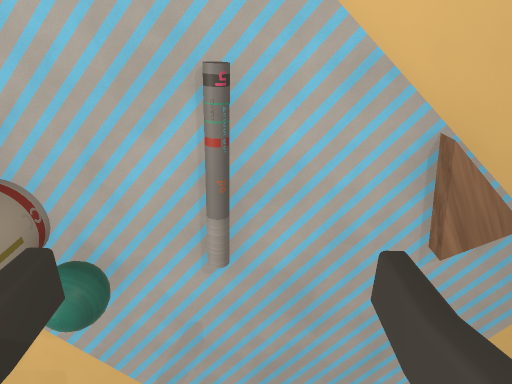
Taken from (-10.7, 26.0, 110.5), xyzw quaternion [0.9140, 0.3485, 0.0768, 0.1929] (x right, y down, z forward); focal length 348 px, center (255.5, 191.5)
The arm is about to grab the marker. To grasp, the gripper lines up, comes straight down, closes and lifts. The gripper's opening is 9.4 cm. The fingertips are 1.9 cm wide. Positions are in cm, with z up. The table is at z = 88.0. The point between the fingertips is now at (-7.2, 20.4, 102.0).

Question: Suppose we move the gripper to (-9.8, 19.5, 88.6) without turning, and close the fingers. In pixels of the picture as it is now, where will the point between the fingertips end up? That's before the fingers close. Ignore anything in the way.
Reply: (196, 130)

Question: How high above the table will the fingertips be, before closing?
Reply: 0.6 cm

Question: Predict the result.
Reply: It's held firmly, and lifts cleanly.

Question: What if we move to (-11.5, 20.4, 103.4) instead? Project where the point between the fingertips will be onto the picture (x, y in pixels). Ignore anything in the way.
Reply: (61, 211)

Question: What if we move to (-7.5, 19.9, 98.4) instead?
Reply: (212, 222)

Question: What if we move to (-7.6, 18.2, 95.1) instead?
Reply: (195, 211)

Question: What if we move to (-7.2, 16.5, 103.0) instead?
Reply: (133, 376)

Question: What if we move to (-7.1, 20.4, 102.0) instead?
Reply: (219, 277)

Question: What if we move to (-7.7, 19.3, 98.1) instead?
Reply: (199, 224)
